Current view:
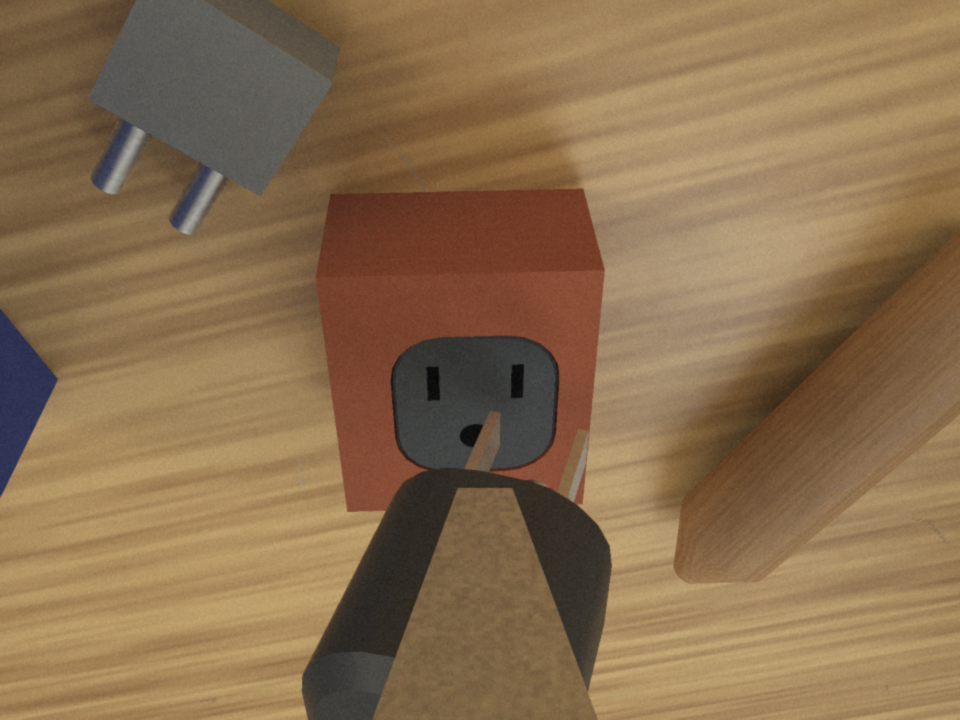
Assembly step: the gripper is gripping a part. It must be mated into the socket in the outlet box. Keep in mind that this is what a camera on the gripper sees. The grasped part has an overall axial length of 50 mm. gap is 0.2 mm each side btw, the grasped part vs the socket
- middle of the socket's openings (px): (475, 408)
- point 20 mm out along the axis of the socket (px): (480, 504)
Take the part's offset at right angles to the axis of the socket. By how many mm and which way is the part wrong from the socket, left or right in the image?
8.5 mm right
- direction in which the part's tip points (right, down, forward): [0.29, -0.60, 0.74]
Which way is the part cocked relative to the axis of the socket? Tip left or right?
right
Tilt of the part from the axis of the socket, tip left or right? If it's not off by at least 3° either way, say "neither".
right
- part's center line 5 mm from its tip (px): (528, 484)
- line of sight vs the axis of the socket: 42°
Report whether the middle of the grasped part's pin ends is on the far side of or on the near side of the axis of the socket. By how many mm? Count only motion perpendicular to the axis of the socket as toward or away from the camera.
far side, 1.1 mm
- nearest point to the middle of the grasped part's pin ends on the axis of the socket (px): (478, 460)
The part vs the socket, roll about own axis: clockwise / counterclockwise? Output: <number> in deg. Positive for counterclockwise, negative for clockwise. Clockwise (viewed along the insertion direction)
0
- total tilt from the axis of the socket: 19°
